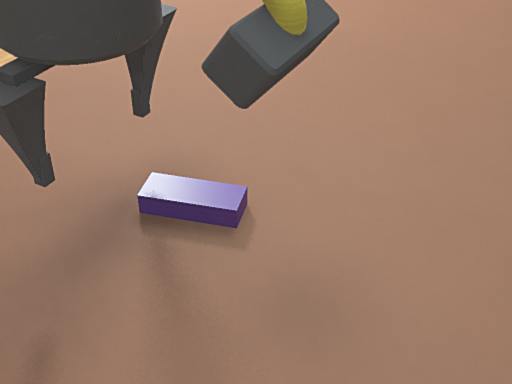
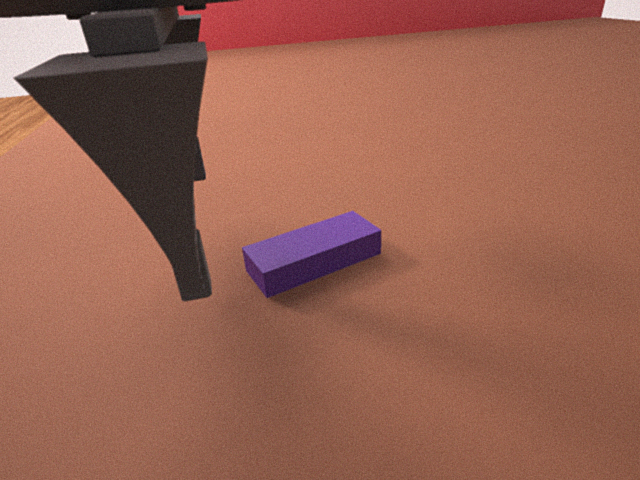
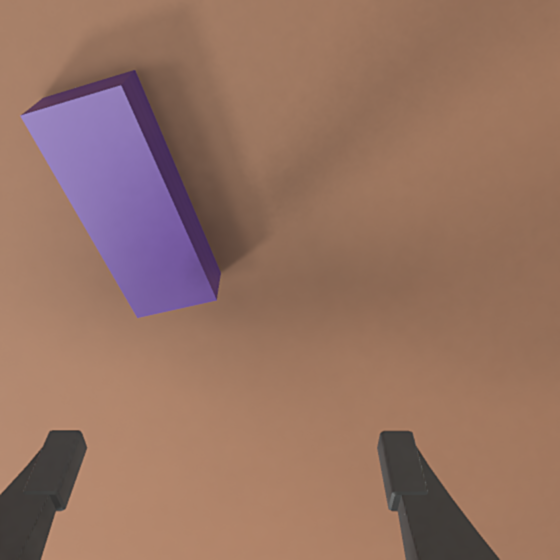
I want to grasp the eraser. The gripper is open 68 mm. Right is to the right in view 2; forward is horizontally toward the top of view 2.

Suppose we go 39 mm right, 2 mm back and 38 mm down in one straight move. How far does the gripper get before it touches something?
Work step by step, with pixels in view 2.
Path of the gripper's tip: (196, 221) to (323, 311)
Height above the table: 41 mm to 2 mm
After 41 mm, a finger hits the eraser at (286, 240).
Answer: About 41 mm
